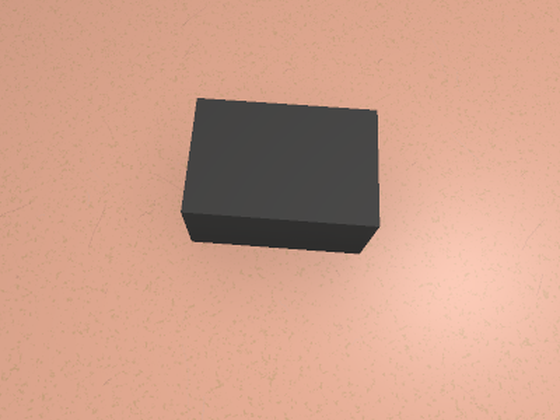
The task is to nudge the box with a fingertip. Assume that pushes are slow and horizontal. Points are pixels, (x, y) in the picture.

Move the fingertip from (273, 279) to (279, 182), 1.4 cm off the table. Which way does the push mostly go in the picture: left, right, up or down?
up

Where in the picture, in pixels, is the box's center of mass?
(280, 178)

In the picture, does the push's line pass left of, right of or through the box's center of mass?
Through it

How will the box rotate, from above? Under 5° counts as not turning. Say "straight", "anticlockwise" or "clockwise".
straight
